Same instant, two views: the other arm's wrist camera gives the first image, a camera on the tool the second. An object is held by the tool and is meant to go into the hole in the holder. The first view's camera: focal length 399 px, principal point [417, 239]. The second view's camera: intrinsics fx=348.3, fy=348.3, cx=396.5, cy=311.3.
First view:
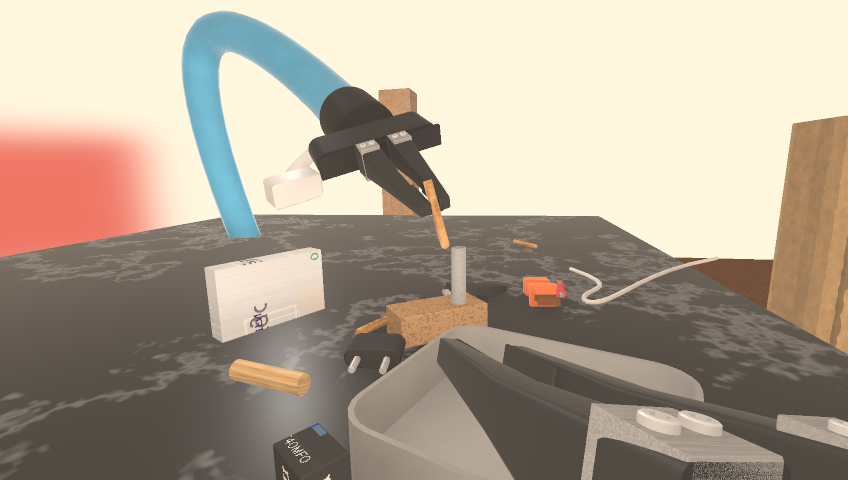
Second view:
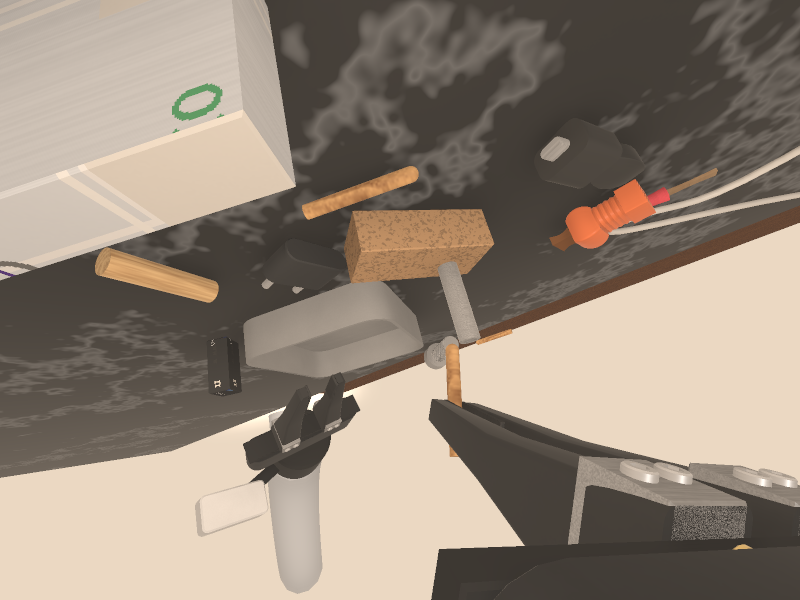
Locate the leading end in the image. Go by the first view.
[446, 248]

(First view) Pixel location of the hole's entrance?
[458, 247]

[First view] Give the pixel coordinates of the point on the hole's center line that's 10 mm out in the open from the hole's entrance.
[458, 234]

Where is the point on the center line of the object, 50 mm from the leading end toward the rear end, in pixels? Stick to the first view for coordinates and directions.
[427, 182]

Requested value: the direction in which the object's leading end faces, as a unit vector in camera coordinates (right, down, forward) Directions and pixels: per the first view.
[0.27, 0.93, 0.25]

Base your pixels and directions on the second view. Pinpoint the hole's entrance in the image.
[470, 340]

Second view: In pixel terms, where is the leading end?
[451, 344]

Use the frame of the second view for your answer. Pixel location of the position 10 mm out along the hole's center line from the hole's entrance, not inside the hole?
[476, 359]

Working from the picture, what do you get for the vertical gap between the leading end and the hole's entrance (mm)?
0.3 mm

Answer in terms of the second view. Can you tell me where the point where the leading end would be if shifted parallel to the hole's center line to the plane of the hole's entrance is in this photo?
[451, 343]

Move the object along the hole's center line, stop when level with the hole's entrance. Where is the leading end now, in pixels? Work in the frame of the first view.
[446, 248]

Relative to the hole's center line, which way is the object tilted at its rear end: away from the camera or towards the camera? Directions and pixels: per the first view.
towards

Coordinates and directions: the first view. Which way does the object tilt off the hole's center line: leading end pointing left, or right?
right

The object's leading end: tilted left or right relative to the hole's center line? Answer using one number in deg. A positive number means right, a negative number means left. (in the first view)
14

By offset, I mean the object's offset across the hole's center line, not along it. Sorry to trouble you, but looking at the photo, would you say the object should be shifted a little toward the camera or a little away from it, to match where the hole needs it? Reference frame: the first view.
away

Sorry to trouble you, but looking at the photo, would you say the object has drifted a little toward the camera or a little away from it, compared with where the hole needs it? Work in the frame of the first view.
toward

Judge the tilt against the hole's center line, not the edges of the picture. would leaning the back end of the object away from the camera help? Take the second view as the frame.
yes

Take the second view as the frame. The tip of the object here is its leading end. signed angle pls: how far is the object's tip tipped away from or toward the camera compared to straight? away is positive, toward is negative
+9°
